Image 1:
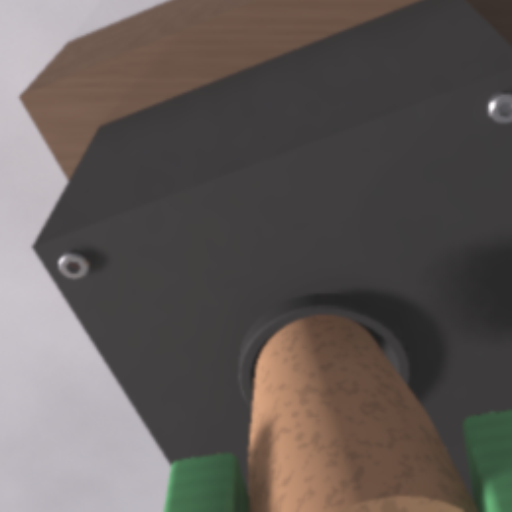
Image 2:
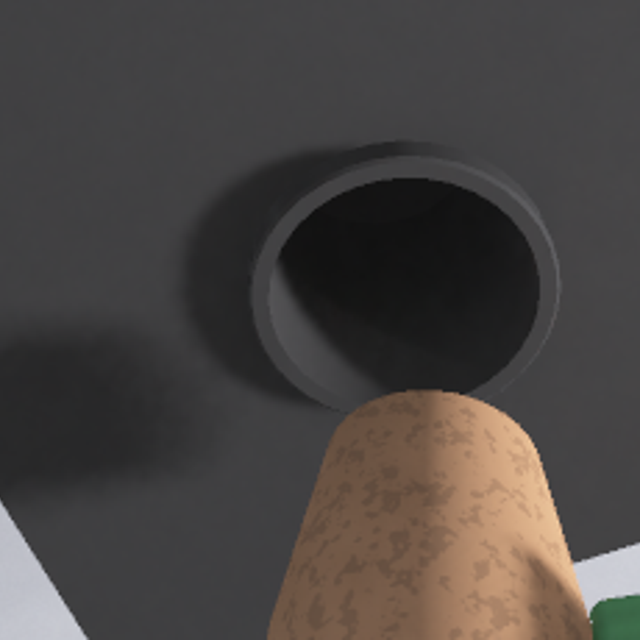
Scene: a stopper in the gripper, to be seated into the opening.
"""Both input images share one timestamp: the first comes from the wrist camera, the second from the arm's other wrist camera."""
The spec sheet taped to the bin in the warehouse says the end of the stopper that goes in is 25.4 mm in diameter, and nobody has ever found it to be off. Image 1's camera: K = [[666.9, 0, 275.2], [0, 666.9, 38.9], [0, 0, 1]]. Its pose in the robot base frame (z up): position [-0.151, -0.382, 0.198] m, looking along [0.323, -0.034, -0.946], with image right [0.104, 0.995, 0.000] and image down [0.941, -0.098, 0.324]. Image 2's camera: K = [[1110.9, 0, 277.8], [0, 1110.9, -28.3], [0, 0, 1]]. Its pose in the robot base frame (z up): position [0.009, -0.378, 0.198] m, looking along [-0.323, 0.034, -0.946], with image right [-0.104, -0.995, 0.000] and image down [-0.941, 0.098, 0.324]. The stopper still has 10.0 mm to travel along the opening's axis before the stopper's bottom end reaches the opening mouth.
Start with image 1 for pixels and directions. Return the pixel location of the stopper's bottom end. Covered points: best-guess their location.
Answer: [318, 370]
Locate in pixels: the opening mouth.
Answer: [324, 377]
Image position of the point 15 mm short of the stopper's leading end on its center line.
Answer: [340, 449]
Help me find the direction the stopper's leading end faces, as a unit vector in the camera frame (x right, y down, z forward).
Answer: [-0.13, -0.23, 0.97]
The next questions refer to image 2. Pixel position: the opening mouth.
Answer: [404, 297]
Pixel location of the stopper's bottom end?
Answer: [432, 471]
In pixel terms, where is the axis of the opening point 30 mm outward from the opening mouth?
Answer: [449, 550]
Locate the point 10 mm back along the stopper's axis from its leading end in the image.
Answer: [431, 569]
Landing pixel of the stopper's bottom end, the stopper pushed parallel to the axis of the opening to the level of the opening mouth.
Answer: [419, 396]
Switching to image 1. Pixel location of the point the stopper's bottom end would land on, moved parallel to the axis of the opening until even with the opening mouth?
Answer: [314, 323]
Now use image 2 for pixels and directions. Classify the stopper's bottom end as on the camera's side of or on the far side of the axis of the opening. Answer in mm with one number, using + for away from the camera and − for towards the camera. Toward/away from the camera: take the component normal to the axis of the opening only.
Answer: +12
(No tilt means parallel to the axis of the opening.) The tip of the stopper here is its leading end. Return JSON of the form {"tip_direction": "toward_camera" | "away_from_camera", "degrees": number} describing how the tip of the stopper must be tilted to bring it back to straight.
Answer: {"tip_direction": "away_from_camera", "degrees": 4}
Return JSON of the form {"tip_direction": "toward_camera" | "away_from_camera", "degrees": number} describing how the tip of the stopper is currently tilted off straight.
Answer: {"tip_direction": "toward_camera", "degrees": 4}
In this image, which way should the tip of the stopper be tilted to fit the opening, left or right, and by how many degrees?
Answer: Left, 8 degrees
